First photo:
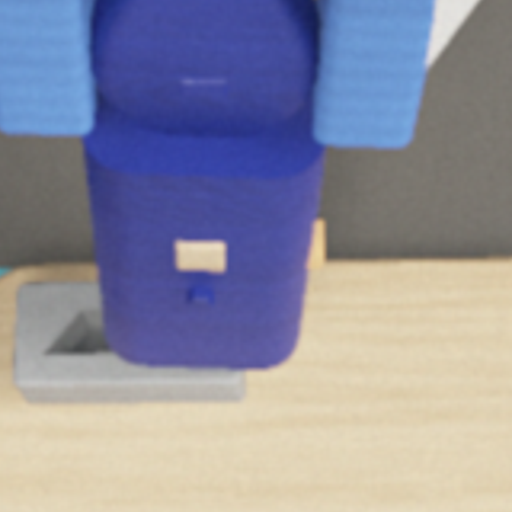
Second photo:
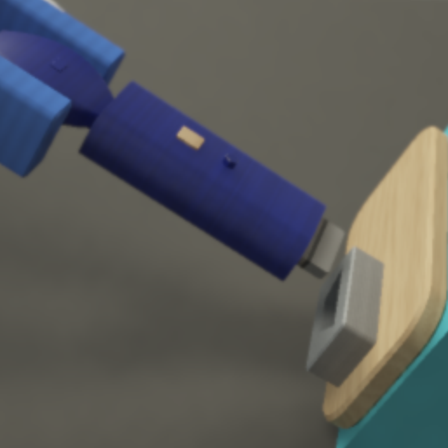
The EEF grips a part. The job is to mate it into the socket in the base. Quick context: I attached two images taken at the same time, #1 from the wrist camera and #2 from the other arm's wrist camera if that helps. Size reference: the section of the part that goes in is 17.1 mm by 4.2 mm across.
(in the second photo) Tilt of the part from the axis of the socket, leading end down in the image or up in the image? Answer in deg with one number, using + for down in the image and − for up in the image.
2

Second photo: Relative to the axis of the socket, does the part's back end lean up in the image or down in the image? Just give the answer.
Up

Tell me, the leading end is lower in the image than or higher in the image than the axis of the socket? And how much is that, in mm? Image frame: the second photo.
Higher, 7.4 mm

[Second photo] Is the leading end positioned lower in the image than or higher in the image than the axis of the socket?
Higher

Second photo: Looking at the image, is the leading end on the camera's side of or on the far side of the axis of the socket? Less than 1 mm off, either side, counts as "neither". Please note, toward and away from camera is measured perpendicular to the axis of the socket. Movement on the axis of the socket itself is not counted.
Far side

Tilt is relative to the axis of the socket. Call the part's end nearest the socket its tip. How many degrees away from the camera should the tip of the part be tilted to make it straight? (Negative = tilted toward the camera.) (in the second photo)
7°

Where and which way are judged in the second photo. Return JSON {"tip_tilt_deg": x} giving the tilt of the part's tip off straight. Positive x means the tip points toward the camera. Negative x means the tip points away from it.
{"tip_tilt_deg": 7}

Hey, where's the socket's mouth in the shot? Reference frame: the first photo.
(126, 331)

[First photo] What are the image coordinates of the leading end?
(202, 346)

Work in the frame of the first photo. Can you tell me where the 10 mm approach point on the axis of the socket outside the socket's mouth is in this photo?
(112, 297)

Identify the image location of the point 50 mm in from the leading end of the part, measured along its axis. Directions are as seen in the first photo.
(204, 117)

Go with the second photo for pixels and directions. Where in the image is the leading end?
(331, 259)

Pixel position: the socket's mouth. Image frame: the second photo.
(330, 304)

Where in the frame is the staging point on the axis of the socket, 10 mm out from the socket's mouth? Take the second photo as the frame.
(284, 278)

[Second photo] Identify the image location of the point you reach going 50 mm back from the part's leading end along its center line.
(103, 114)

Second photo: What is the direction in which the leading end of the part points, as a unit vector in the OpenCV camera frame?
[0.83, 0.53, 0.16]

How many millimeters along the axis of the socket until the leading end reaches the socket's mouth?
2.7 mm

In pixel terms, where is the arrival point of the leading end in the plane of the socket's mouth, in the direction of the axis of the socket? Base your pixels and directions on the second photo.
(343, 266)

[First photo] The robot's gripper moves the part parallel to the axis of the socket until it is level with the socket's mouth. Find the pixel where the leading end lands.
(205, 355)
